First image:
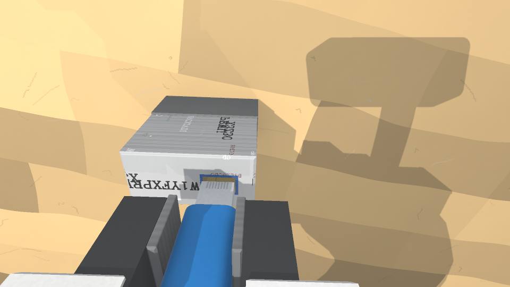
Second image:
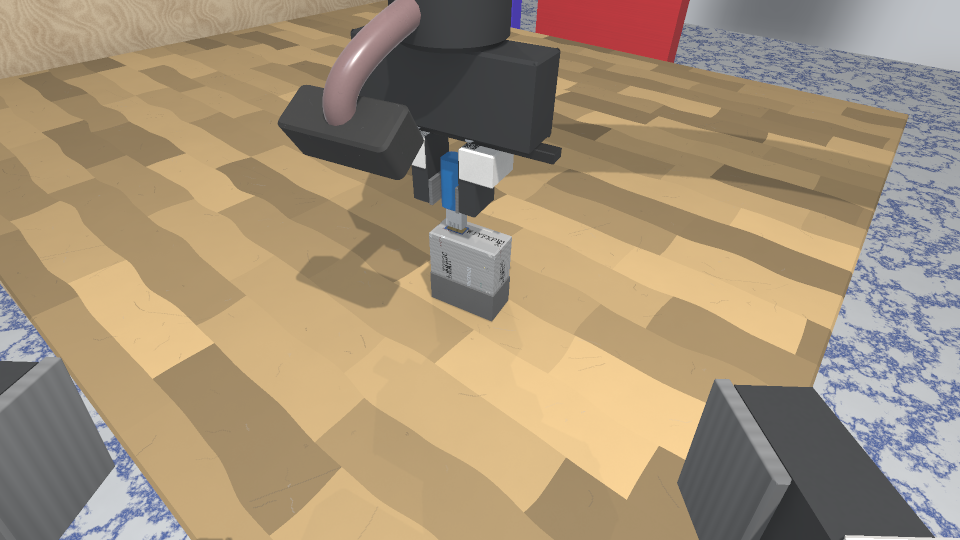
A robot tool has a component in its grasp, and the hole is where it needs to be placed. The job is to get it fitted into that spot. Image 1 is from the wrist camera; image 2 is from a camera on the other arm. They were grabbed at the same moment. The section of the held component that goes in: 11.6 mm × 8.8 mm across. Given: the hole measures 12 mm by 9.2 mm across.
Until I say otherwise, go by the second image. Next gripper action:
It's lined up and straight, so guide it straight in.
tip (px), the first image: (218, 188)
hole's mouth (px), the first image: (219, 184)
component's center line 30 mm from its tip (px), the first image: (203, 262)
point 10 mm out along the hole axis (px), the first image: (215, 203)
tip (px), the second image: (456, 225)
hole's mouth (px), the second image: (456, 228)
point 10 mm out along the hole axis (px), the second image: (456, 215)
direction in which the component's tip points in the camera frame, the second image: [-0.02, 0.78, 0.63]
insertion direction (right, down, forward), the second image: [-0.02, 0.77, 0.64]
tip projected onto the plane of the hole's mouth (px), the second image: (456, 228)
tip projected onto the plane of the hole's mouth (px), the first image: (219, 184)
